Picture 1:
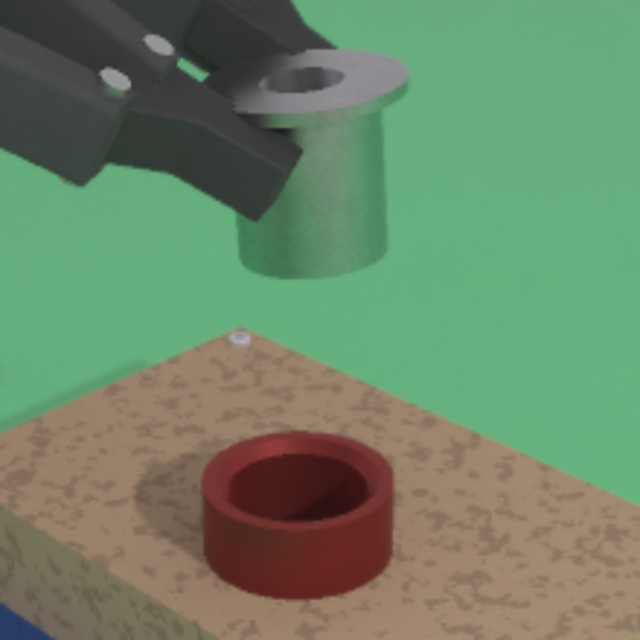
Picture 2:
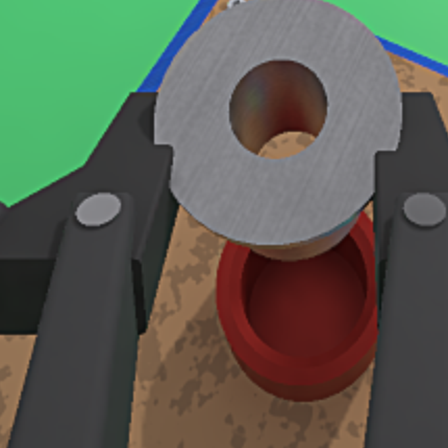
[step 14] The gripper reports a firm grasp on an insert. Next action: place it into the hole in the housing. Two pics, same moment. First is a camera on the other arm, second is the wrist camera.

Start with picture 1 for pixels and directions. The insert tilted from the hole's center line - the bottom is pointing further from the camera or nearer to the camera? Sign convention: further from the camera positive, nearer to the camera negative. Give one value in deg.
-3
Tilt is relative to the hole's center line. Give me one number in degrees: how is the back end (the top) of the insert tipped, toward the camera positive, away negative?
-3°
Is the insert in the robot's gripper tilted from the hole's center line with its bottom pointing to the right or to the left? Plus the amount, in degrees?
right, 4 deg
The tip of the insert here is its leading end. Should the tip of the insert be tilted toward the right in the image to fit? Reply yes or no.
no
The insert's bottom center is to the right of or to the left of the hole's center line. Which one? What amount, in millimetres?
right, 2.7 mm
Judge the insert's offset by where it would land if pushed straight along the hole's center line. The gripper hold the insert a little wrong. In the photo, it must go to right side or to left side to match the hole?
Left side
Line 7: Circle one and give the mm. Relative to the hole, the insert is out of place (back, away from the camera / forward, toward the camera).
Forward, toward the camera, 0.7 mm
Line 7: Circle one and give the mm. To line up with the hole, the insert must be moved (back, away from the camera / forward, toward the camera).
Back, away from the camera, 0.7 mm
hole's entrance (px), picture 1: (297, 478)
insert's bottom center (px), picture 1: (313, 250)
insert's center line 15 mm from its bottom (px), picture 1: (307, 158)
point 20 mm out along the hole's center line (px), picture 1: (297, 373)
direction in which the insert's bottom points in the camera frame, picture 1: [0.10, 0.84, 0.53]
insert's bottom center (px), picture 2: (293, 173)
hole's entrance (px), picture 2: (303, 278)
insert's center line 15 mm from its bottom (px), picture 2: (285, 139)
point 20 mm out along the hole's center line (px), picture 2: (299, 242)
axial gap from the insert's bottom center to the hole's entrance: 42.0 mm
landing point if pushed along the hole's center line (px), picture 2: (303, 262)
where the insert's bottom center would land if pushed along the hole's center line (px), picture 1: (313, 480)
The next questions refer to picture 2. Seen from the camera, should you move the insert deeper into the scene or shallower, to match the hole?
Shallower
